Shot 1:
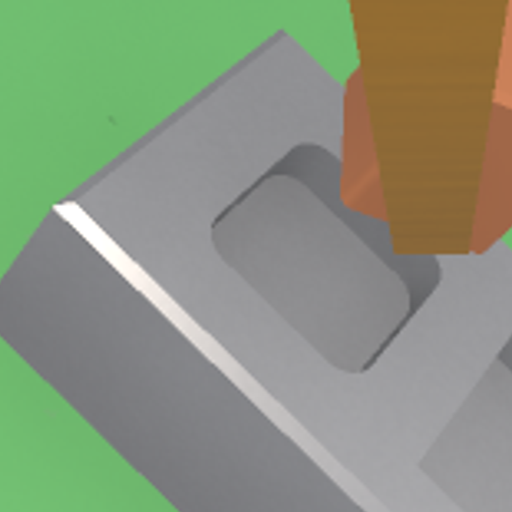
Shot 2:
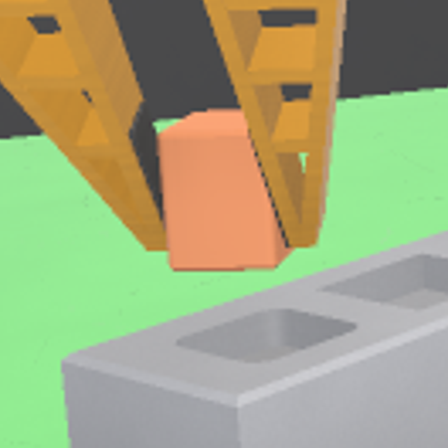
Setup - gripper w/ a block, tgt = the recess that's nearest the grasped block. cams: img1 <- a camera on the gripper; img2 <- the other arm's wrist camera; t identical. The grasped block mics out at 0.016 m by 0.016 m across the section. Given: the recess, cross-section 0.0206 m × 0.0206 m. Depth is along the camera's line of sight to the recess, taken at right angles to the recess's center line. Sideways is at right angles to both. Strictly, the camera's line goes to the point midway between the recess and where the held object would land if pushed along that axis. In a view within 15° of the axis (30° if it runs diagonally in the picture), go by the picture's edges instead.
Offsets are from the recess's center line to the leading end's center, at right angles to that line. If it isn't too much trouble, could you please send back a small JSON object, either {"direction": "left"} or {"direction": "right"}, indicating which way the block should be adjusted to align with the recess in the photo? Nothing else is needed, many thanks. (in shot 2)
{"direction": "right"}

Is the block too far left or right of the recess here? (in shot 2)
left

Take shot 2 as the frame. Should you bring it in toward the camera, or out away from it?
In toward the camera

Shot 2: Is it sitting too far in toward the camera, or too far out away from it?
Too far out away from it

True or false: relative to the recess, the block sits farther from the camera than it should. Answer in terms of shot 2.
True
